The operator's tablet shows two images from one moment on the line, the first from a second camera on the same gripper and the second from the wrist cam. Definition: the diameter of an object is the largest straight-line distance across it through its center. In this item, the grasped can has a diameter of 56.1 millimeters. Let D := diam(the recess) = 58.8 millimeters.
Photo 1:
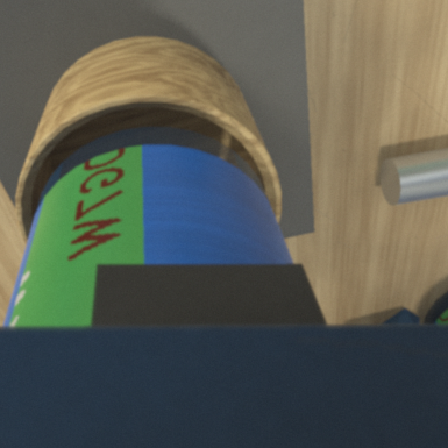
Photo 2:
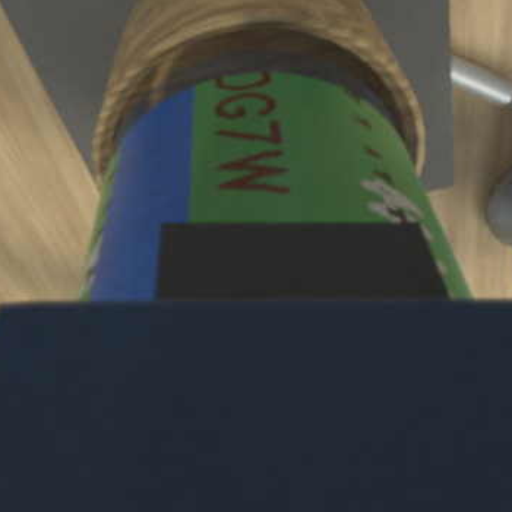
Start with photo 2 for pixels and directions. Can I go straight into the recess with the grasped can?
Yes. It's lined up and straight, so slide it straight in.

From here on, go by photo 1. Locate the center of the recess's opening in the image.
(149, 224)

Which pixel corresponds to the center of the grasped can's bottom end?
(153, 230)

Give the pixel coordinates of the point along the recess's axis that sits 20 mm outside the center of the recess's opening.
(151, 279)

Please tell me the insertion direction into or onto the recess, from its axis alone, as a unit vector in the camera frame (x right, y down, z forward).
[-0.02, -0.65, 0.76]

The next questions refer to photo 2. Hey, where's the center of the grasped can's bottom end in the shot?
(254, 179)

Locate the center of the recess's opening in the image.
(258, 174)

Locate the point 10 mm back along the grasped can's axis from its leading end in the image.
(258, 212)

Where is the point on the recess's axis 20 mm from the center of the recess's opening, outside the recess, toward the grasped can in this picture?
(266, 243)

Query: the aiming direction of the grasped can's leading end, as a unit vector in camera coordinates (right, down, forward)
[-0.02, -0.64, 0.76]

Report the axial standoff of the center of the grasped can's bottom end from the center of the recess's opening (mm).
2.1 mm

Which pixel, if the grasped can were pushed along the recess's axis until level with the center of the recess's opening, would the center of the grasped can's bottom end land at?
(254, 173)

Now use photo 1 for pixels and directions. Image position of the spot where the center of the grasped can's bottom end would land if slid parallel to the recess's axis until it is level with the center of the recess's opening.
(153, 225)
